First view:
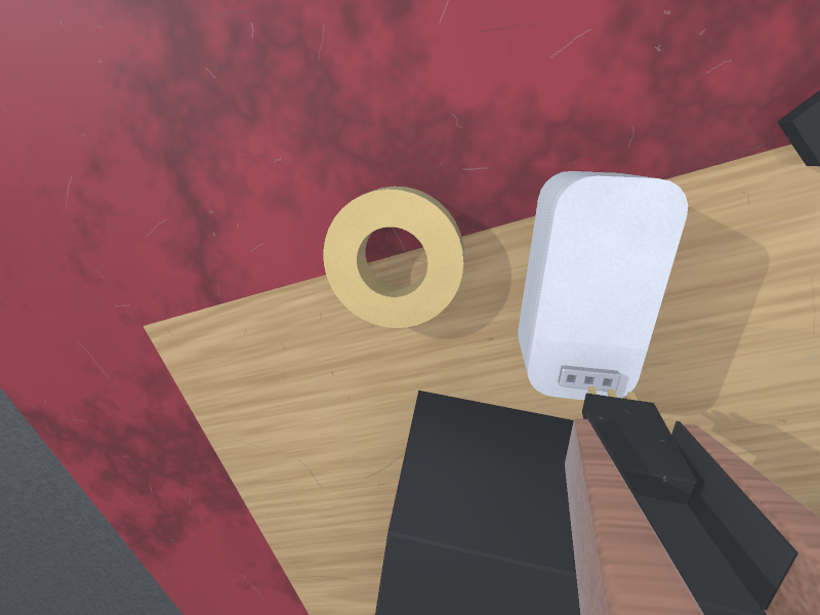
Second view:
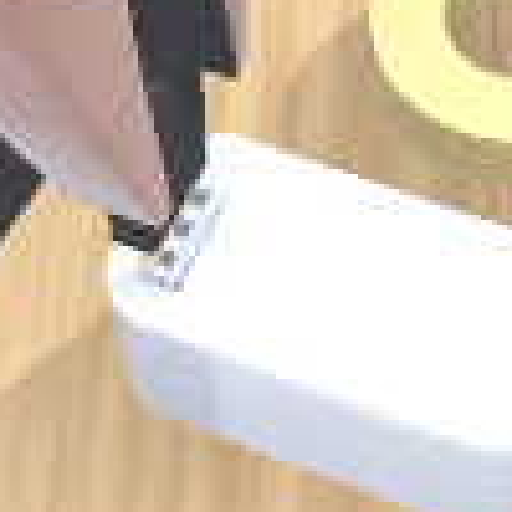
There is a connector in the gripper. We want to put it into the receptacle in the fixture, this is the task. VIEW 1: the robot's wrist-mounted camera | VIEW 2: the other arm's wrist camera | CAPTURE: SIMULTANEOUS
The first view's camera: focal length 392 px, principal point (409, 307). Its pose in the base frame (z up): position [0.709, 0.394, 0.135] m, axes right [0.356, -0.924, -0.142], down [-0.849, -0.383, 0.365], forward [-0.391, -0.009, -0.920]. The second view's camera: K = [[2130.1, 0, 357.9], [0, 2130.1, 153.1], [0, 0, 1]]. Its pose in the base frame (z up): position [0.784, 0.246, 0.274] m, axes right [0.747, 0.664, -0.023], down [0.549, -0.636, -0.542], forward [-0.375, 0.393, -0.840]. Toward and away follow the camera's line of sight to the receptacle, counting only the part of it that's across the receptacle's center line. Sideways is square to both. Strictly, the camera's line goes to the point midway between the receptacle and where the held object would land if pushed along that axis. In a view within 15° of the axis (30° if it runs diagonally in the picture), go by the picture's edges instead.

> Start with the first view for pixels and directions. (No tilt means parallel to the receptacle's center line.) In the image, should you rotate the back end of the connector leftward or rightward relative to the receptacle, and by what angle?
Rightward, 5°
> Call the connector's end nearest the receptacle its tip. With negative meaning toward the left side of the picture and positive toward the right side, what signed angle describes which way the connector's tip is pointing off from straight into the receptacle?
+5°
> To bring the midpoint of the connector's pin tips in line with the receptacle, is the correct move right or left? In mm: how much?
left, 3.6 mm
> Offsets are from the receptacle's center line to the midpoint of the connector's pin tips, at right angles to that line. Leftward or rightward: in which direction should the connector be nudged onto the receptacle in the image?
Leftward
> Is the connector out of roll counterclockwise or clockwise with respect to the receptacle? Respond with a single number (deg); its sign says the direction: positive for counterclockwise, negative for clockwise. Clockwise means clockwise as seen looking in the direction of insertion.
+1
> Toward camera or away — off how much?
2.7 mm away from the camera.
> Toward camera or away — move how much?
2.7 mm toward the camera.
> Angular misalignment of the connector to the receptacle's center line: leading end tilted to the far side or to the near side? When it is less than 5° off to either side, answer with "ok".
ok
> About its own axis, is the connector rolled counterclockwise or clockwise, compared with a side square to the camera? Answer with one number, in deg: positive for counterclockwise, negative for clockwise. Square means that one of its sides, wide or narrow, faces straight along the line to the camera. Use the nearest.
-28
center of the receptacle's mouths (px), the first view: (589, 381)
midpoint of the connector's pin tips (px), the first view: (610, 391)
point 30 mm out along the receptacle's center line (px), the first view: (627, 454)
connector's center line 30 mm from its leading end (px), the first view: (640, 468)
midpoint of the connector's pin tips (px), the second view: (163, 237)
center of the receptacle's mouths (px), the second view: (181, 226)
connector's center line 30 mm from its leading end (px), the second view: (150, 89)
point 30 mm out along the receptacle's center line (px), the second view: (159, 100)
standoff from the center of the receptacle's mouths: 4.2 mm
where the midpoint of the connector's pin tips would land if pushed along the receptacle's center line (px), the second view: (166, 253)
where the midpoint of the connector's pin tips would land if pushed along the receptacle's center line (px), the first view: (605, 383)
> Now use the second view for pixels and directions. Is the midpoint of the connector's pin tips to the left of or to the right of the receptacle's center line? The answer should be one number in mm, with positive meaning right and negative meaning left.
-2.7
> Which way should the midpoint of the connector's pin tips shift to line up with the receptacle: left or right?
right
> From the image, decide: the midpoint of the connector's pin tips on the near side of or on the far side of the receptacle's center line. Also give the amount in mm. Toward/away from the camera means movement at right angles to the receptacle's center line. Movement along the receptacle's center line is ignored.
near side, 3.6 mm
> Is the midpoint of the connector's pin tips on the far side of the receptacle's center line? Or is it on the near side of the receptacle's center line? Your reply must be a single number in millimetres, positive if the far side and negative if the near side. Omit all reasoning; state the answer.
-3.6
